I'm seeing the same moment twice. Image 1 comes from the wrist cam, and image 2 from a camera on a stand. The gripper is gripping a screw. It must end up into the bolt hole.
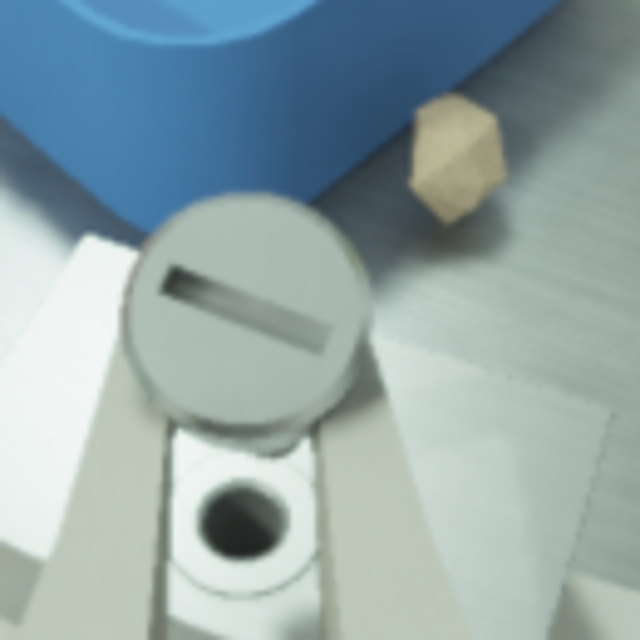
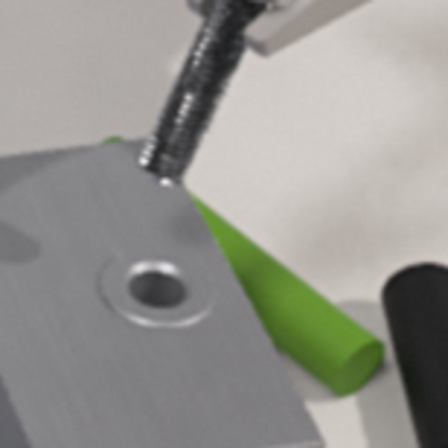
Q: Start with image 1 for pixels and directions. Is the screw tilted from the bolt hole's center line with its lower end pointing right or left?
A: Right

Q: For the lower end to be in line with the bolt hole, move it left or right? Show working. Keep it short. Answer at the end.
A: Lower end at (268, 421), bolt hole at (242, 520)
Gap along the axis ≈ 27.0 mm
Pushed straight in, it lands at (270, 514)
Its miss has a component of 27.9 px right
Scale that way ≈ 7.21 px/mm
Offset = 27.9 / 7.21 = 3.9 mm
Answer: Left

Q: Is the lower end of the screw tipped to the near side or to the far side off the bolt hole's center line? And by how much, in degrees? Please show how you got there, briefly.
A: Lower end at (268, 421)
50 mm back along its center line: (246, 317)
If it were straight, that would be at (262, 125)
The difference has a component of 166.6 px to the near side
At about 9.73 px/mm, that's 166.6 / 9.73 = 17.1 mm
Its tail end leans asin(17.1 / 50) = 20° that way, so its lower end points to the far side
Answer: Far side, 20 deg
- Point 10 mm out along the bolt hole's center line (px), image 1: (240, 489)
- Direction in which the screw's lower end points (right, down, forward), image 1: [0.05, 0.39, 0.92]
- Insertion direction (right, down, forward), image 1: [0.03, 0.69, 0.73]
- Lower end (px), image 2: (159, 172)
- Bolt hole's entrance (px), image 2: (157, 285)
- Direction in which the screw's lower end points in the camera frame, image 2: [-0.29, 0.84, 0.46]
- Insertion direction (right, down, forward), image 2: [0.01, 0.78, 0.63]
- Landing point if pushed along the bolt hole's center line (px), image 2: (141, 275)

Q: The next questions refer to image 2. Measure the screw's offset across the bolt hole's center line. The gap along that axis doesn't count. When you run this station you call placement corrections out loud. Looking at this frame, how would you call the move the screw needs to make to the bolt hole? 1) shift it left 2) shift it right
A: 2

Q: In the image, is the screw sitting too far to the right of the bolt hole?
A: No

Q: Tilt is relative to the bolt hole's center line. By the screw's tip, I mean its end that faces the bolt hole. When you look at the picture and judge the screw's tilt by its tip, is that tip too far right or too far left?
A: The tip is too far left.

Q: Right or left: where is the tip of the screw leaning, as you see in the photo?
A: left
